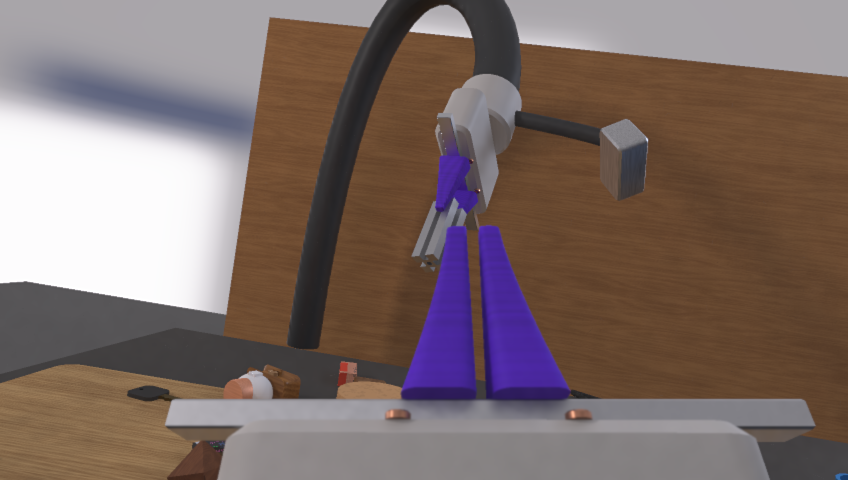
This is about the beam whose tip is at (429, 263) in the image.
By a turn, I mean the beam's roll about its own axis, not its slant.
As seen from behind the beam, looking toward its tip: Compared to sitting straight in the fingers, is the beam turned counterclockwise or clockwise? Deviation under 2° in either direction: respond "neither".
clockwise
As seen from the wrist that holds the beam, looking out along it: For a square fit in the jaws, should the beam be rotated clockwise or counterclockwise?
counterclockwise
